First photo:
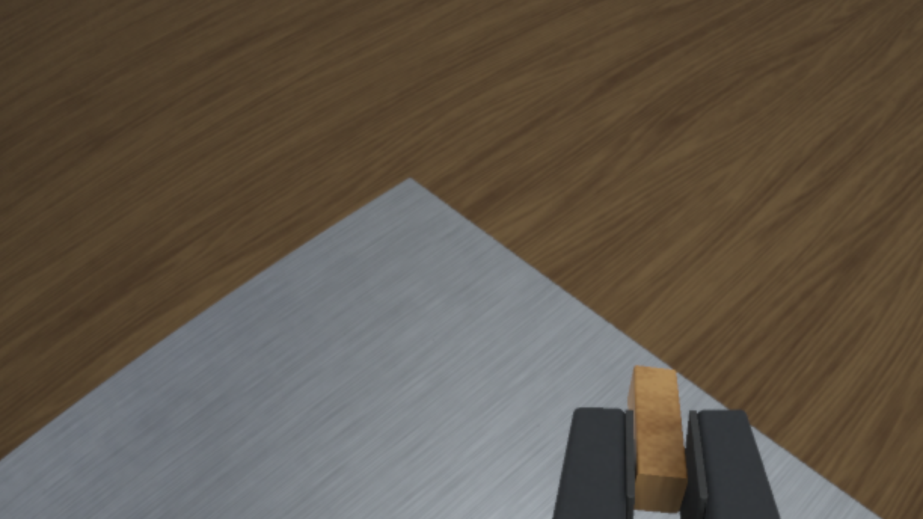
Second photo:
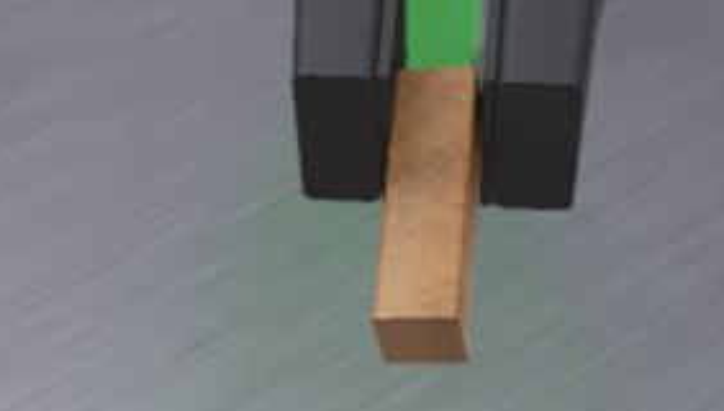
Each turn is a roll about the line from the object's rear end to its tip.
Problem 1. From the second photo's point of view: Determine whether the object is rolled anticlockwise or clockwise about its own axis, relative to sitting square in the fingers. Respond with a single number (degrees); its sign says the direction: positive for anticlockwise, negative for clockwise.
+7
